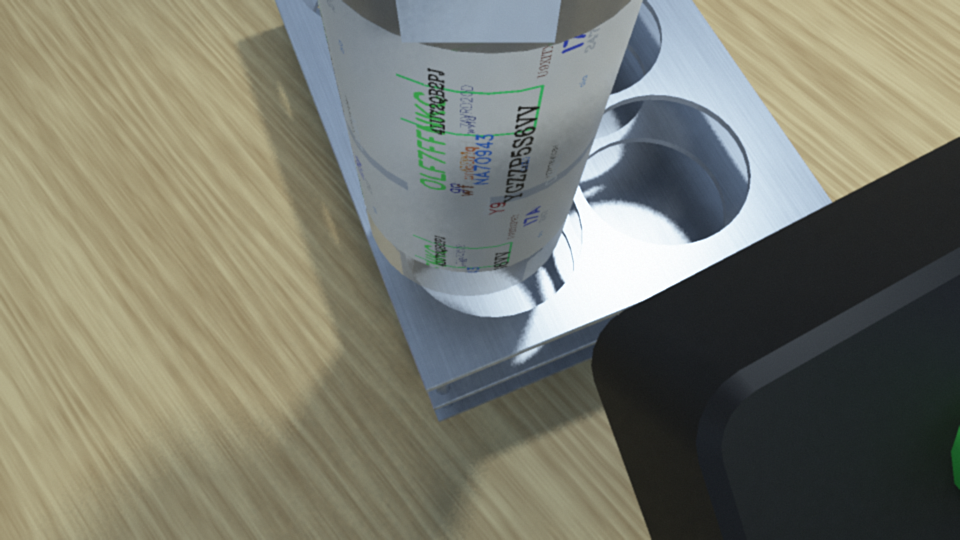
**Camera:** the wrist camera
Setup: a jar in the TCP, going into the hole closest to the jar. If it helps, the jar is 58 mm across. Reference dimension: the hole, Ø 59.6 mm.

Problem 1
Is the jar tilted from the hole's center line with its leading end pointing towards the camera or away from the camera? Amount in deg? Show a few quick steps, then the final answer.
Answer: If it were straight, the jar would be seen about 28° from end-on
It's seen about 28° from end-on
Its top leans 28 - 28 = 0°
Final answer: 0°
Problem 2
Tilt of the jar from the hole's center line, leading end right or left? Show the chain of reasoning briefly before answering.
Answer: Leading end at (466, 206)
50 mm back along its center line: (472, 104)
If it were straight, that would be at (458, 104)
The difference has a component of 13.8 px right
At about 4.35 px/mm, that's 13.8 / 4.35 = 3.2 mm
Its top leans asin(3.2 / 50) = 4° that way, so its leading end points left
Final answer: Left
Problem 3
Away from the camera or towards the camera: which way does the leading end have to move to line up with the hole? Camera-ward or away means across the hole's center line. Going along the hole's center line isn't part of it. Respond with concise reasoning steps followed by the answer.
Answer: Leading end at (466, 206), hole at (492, 231)
Gap along the axis ≈ 24.9 mm
Pushed straight in, it lands at (469, 242)
Its miss has a component of 9.6 px towards the camera
Scale that way ≈ 2.74 px/mm
Offset = 9.6 / 2.74 = 3.5 mm
Final answer: Away
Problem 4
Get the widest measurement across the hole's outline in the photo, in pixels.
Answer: 180
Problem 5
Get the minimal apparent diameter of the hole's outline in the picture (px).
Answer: 161
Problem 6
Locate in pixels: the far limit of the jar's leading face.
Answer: (464, 129)
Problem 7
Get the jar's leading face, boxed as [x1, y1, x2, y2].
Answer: [375, 129, 557, 291]
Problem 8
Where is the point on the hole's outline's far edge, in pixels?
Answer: (488, 154)
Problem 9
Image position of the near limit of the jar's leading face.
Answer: (469, 291)
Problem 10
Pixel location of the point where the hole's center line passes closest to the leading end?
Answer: (492, 195)
